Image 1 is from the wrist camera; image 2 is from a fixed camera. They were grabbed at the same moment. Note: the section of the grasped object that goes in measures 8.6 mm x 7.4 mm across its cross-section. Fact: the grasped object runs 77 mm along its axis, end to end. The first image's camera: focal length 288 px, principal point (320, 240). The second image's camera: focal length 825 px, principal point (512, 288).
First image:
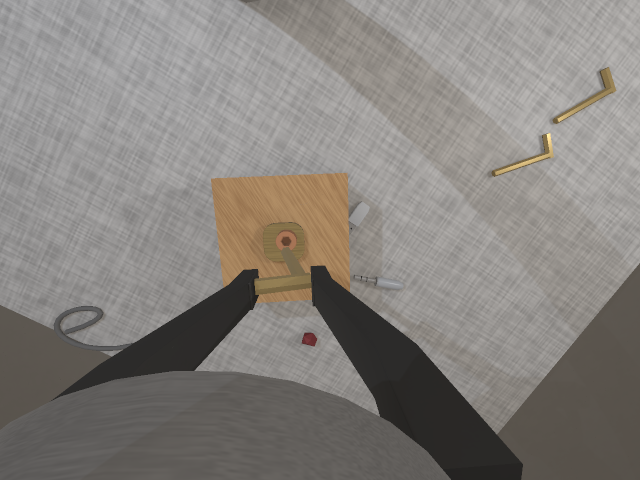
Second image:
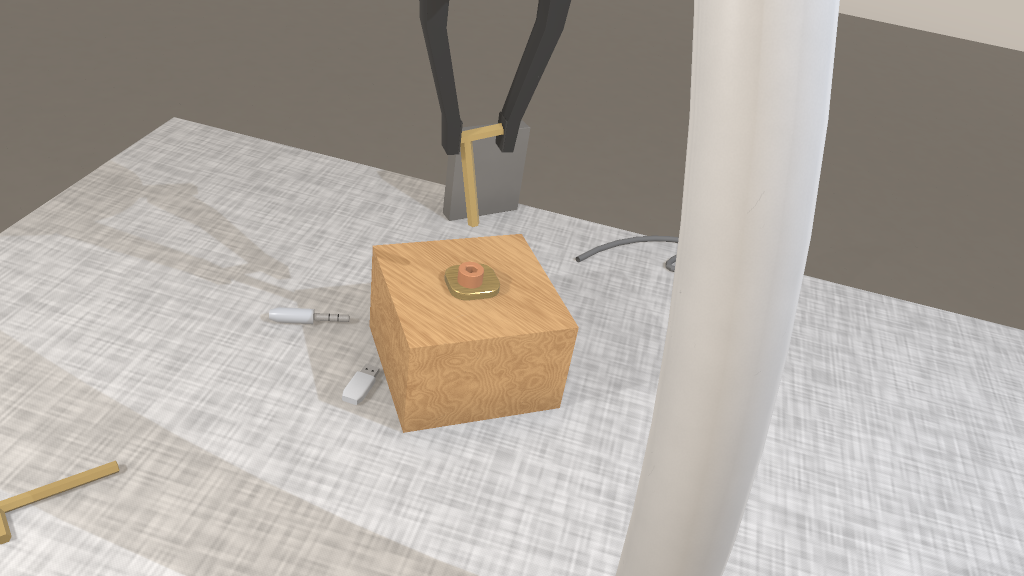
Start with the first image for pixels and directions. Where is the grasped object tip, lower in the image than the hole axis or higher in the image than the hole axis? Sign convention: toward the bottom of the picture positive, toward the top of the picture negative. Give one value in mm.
-0.7
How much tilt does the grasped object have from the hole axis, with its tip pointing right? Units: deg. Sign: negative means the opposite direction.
-11
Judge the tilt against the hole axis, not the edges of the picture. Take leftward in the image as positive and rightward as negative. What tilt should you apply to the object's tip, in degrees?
-11°
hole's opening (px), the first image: (286, 241)
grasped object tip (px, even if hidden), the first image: (286, 251)
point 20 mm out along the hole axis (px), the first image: (284, 246)
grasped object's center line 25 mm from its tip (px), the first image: (290, 259)
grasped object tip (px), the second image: (473, 224)
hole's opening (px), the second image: (471, 268)
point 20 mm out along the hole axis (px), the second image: (474, 246)
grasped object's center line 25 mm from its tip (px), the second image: (471, 195)
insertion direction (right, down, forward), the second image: [-0.13, 0.80, 0.59]
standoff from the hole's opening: 40.4 mm
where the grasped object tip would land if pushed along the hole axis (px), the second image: (468, 269)
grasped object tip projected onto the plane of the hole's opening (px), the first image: (289, 240)
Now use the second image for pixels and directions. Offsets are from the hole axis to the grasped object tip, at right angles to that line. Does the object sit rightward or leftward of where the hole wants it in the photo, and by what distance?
Leftward, 2.4 mm
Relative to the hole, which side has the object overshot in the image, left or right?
Left
